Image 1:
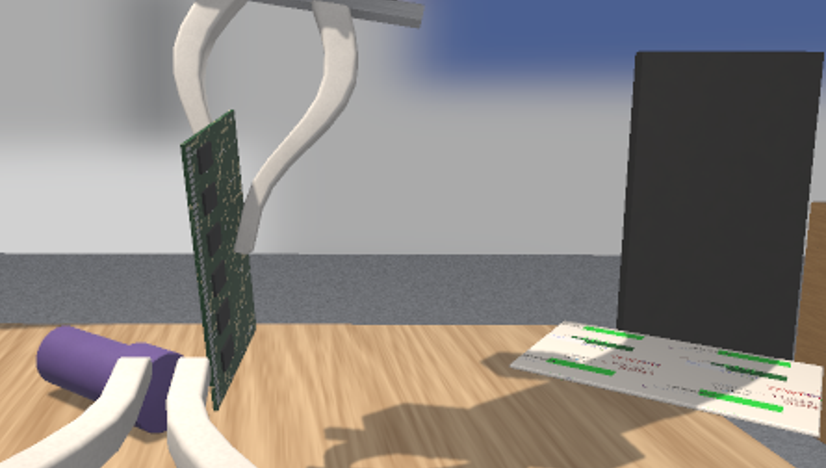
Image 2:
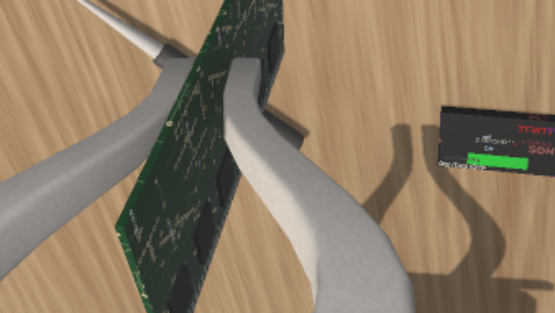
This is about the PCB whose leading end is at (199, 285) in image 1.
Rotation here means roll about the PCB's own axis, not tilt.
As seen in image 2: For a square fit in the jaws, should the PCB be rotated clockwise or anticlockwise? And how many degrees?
anticlockwise, 14°

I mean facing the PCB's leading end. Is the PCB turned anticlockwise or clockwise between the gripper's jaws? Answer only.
anticlockwise

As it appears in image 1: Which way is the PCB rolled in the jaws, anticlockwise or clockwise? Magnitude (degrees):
anticlockwise, 14°
